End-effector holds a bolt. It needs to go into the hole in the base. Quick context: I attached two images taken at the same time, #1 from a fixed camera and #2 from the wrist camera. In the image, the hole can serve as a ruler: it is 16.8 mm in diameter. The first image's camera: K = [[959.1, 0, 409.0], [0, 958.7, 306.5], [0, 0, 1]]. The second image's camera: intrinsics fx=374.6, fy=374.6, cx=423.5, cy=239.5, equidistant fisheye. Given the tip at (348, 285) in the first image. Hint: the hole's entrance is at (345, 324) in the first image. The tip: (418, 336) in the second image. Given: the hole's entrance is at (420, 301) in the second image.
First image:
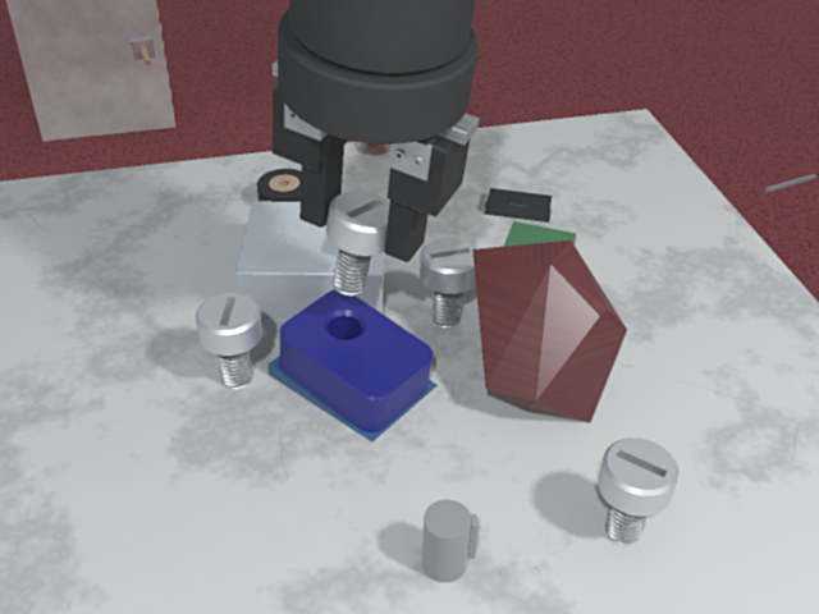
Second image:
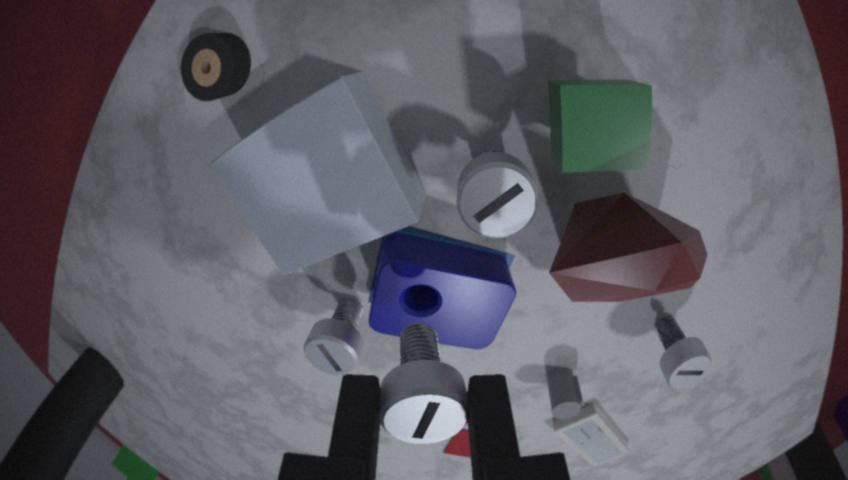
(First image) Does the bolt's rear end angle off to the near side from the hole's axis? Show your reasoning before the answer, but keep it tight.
If it were straight, the bolt would be seen about 47° from end-on
It's seen about 50° from end-on
Its rear end leans 50 - 47 = 3° to the far side, so its tip points to the near side
Answer: no
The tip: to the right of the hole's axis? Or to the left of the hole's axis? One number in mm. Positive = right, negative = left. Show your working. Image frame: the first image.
Tip at (348, 285), hole at (345, 324)
Gap along the axis ≈ 25.1 mm
Pushed straight in, it lands at (345, 322)
Its miss has a component of 0.2 px left
Scale that way ≈ 2.04 px/mm
Offset = 0.2 / 2.04 = 0.1 mm
Answer: -0.1
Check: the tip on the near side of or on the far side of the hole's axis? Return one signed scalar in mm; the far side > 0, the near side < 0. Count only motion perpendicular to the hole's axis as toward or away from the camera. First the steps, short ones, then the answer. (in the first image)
The first image: tip at (348, 285), hole at (345, 324)
The second image: tip at (418, 336), hole at (420, 301)
Let g be the gap along the axis, d the offset away from the first image's camera, and s the offset to the right in the first image
s ≈ -0.1 mm
In the first image it looks 18.8 mm out along the axis: 0.7 g + 0.72 d = 18.8
In the second image it looks 15.0 mm out along the axis: 0.64 g - 0.69 d - 0.34 s = 15.0
Solving: g = 25.2 mm, d = 1.6 mm
Answer: +1.6
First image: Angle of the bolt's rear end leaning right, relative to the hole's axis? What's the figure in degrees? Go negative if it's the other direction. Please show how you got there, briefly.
Tip at (348, 285)
30 mm back along its center line: (358, 235)
If it were straight, that would be at (352, 237)
The difference has a component of 6.6 px right
At about 2.21 px/mm, that's 6.6 / 2.21 = 3.0 mm
Its rear end leans asin(3.0 / 30) = 6° that way, so its tip points left
Answer: +6
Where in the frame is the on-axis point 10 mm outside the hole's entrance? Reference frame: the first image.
(346, 310)
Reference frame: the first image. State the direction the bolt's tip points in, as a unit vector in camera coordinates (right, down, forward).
[-0.20, 0.74, 0.64]
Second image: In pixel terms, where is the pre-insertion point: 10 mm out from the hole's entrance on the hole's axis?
(420, 315)
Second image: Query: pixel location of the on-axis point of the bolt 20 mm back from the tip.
(421, 369)
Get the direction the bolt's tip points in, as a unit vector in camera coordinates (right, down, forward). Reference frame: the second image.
[-0.06, -0.42, 0.90]
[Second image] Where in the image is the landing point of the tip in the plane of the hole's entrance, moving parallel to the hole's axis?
(418, 298)
